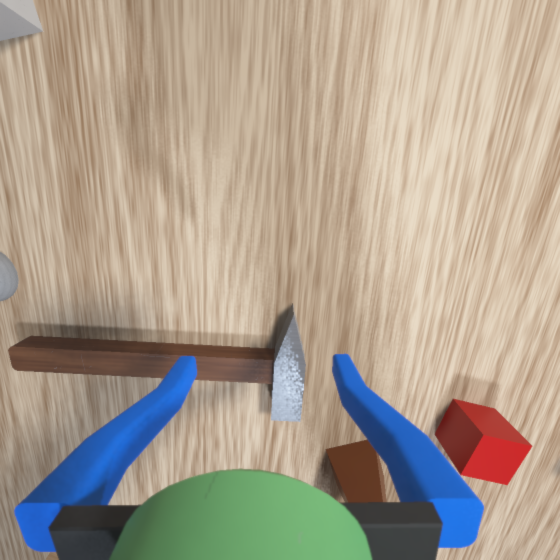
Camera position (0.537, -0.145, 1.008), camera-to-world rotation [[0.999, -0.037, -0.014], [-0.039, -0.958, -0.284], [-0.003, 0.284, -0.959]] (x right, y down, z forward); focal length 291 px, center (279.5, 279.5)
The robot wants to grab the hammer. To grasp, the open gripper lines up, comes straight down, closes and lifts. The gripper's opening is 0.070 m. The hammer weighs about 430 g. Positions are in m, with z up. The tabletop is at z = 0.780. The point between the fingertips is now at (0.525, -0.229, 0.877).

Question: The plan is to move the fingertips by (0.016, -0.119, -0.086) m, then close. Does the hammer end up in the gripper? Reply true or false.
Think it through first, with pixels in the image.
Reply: Open fingertips: (255, 426) and (332, 425)
Their height above the table: 0.011 m
Way in: clear.
Between the pads: nothing. They close 0.011 m to the side of it.
Answer: false

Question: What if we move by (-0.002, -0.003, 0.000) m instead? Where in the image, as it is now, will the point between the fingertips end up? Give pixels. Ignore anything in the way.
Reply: (260, 371)

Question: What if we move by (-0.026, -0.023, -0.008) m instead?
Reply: (221, 394)
